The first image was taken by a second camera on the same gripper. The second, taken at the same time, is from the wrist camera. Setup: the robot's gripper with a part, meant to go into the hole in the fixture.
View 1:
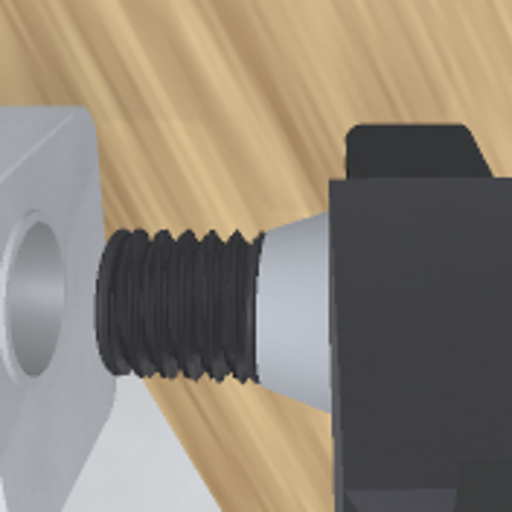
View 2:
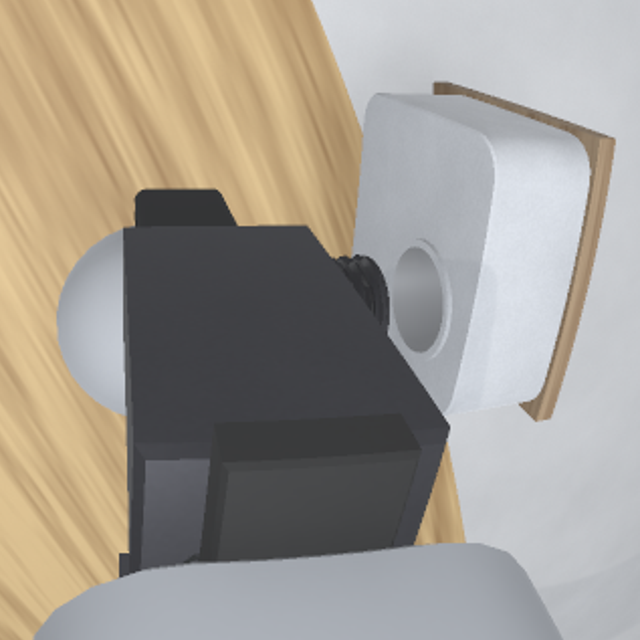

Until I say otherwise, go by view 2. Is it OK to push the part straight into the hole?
Yes. It's lined up and straight, so guide it straight in.
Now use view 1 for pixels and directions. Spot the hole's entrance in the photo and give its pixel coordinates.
[38, 299]
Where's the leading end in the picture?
[115, 301]
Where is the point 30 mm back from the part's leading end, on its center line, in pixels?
[291, 309]
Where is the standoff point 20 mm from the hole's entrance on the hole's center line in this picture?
[150, 305]
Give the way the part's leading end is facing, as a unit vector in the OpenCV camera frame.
[-0.98, -0.02, 0.18]
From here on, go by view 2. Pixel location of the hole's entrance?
[416, 299]
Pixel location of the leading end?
[368, 305]
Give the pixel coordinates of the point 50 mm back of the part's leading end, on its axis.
[175, 320]
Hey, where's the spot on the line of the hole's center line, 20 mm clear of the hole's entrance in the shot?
[347, 305]
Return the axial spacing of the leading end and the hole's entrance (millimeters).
14.0 mm
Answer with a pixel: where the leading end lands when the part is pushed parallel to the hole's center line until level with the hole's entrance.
[416, 301]
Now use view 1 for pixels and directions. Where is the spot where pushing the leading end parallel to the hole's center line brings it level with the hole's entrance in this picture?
[38, 297]
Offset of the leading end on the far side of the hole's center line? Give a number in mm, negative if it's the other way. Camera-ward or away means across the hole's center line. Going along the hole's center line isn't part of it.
-0.2
